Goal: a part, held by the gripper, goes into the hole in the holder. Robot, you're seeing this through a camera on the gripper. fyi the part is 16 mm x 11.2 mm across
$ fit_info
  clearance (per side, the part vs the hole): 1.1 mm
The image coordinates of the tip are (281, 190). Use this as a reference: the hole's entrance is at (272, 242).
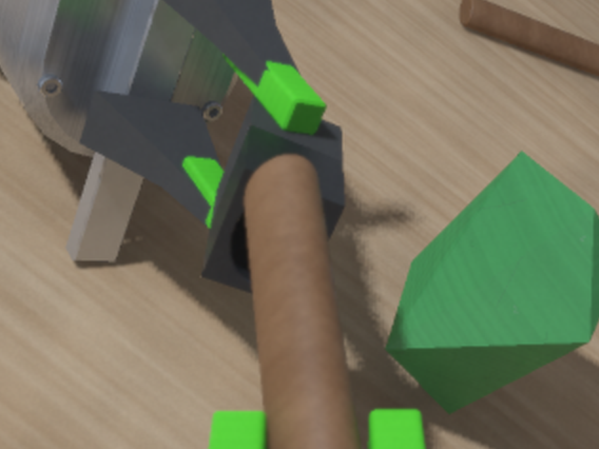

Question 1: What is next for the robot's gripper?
Tilt the part's back end 7° left and 15° closer to the camera, pivoting on its tip. Twist it 4° clockwise, as seen from its back end. Move the part 1 mm left and 14 mm farther from the camera. Then guide it straight in.
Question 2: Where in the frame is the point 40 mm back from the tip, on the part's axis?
(306, 391)
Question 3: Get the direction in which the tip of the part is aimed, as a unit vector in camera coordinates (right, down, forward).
[-0.19, -0.78, 0.60]
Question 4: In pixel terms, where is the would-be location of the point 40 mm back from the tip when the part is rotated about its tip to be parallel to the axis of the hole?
(271, 335)
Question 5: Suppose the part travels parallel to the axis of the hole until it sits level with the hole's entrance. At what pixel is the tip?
(282, 169)
